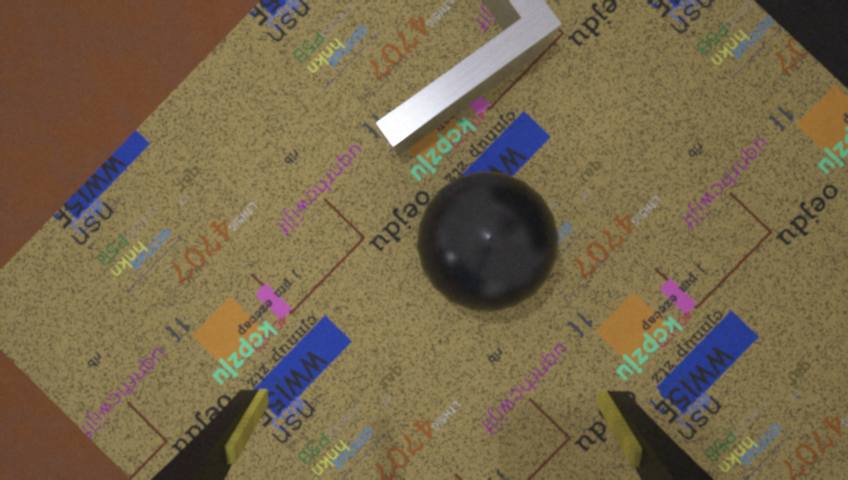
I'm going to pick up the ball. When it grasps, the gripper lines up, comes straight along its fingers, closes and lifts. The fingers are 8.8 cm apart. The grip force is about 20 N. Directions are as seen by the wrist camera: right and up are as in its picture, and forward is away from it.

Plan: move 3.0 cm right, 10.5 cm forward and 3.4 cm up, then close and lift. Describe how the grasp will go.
It slips out of the fingers as they lift.

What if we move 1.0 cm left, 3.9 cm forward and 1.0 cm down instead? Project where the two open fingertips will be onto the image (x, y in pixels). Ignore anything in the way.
(272, 389) and (528, 390)

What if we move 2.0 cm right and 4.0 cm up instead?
(342, 247) and (672, 247)

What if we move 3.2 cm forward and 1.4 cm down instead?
(297, 410) and (564, 411)

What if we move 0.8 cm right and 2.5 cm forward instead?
(317, 372) and (596, 373)

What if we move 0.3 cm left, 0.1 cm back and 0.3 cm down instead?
(254, 407) and (586, 408)

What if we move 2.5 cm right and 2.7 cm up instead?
(360, 297) and (690, 297)

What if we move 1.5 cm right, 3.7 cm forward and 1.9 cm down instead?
(344, 418) and (604, 420)
